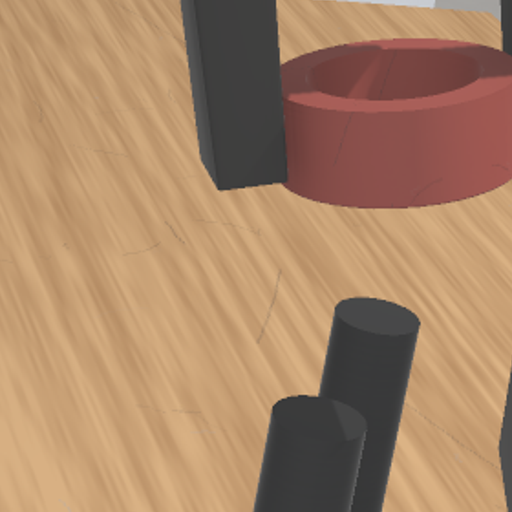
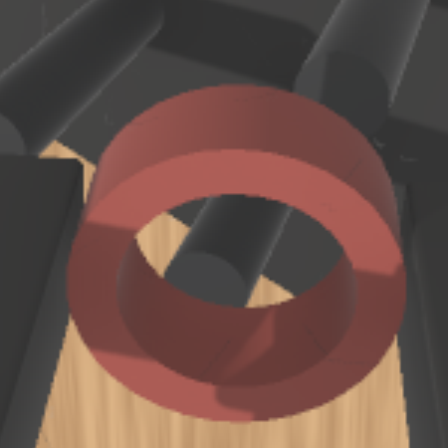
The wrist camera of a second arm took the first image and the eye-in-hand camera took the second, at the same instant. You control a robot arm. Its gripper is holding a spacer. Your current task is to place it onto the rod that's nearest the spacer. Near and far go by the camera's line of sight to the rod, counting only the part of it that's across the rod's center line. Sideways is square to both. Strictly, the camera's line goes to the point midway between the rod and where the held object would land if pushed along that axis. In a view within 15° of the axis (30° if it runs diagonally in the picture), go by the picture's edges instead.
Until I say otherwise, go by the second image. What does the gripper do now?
Swing the spacer's back end 13 deg to the left, pivoting on its leading end. Shift the spacer 4 mm to the right. Then guide it straight on.
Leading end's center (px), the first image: (398, 166)
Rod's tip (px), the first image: (319, 417)
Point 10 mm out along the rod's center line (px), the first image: (332, 350)
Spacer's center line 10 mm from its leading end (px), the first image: (395, 92)
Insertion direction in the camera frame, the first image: [-0.16, 0.93, 0.33]
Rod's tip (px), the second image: (341, 97)
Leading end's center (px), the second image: (242, 220)
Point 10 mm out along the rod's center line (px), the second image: (327, 128)
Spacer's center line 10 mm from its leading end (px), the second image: (237, 279)
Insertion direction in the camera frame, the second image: [0.21, -0.40, 0.89]
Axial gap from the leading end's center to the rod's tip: 37 mm
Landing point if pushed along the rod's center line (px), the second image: (313, 86)
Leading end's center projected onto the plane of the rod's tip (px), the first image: (348, 422)
